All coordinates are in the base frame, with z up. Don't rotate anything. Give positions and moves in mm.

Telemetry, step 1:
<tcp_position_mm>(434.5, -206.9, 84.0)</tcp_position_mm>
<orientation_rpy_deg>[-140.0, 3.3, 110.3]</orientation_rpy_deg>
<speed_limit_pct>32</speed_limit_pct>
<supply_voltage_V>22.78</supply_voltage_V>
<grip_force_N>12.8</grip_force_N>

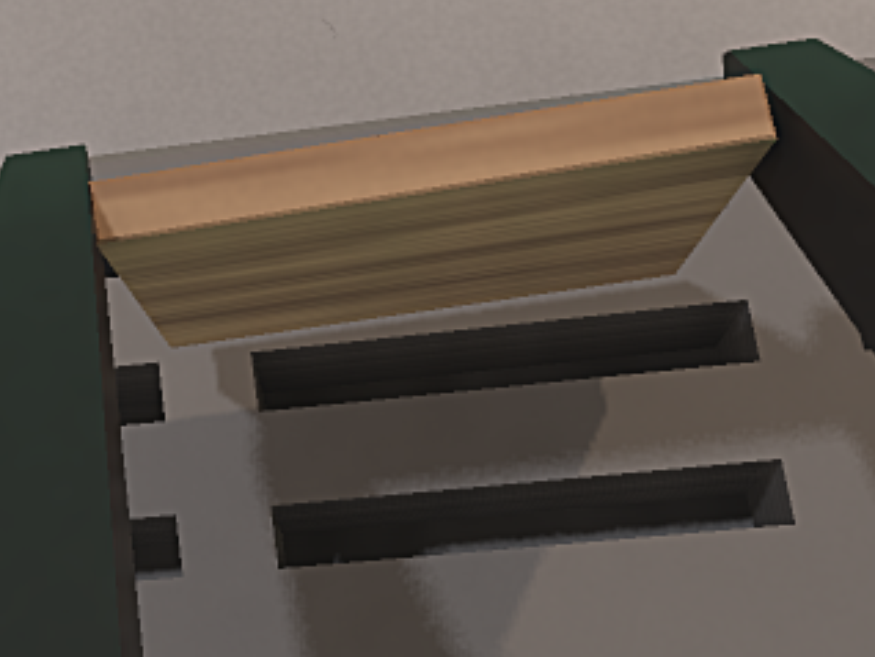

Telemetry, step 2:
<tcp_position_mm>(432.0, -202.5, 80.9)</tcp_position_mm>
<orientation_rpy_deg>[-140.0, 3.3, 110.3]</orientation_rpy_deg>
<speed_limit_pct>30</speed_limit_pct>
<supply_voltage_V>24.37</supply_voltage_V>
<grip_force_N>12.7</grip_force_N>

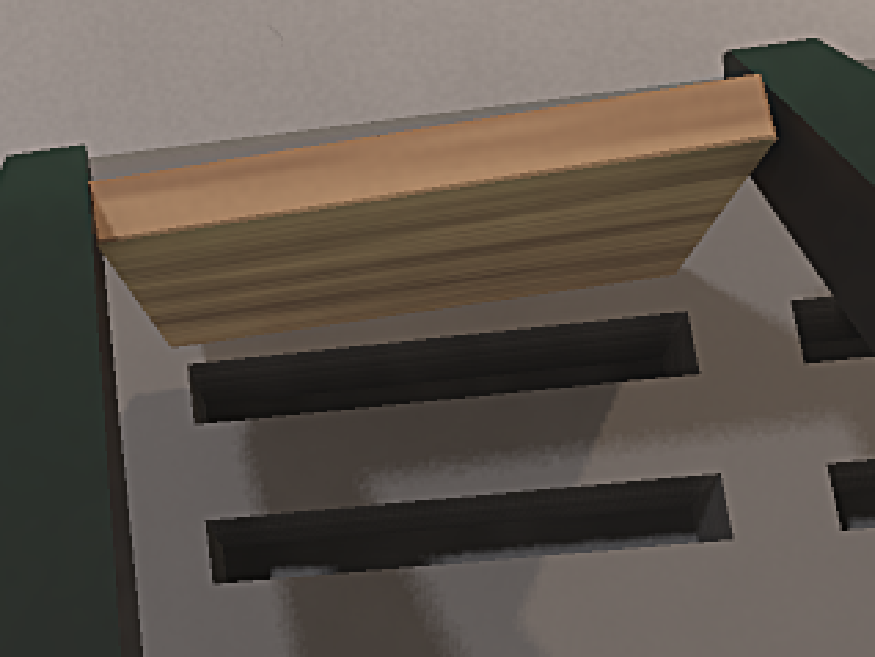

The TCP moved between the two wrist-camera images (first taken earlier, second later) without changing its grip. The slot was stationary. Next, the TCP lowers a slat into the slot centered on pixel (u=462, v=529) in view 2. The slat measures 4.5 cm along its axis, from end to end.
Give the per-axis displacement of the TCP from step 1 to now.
(-2.5, 4.4, -3.1)
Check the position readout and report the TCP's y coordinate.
-202.5
